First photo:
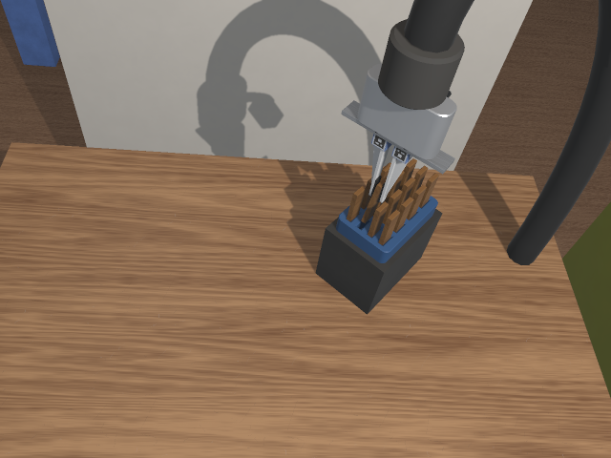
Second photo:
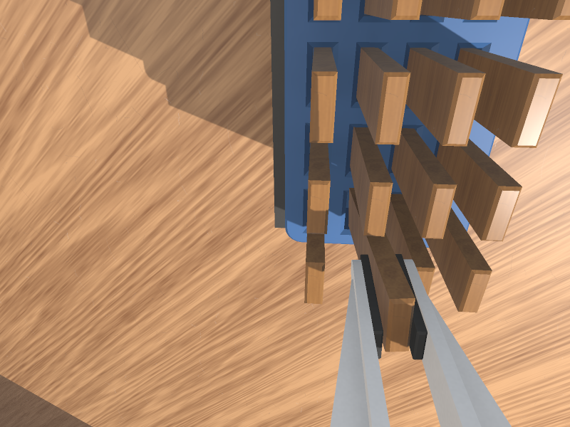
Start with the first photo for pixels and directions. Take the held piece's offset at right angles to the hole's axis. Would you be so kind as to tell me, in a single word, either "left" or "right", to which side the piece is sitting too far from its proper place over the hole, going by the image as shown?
right
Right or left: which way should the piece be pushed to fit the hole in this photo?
It should be pushed to the left.
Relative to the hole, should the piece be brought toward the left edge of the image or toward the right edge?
It should be brought toward the left edge.
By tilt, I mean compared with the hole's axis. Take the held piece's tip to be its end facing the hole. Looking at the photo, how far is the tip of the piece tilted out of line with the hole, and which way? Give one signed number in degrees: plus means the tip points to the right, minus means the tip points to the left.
-5°
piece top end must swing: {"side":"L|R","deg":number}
{"side":"L","deg":5}
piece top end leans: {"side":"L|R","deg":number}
{"side":"R","deg":5}
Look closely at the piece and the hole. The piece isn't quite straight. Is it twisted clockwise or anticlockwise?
anticlockwise
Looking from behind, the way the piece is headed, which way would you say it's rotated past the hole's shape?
Counterclockwise.
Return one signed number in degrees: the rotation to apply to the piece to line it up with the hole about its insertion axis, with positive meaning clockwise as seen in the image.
4
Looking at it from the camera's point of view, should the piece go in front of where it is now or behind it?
front
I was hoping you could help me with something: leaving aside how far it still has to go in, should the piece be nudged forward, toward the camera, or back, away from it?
forward
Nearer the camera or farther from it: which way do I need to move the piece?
Nearer the camera.
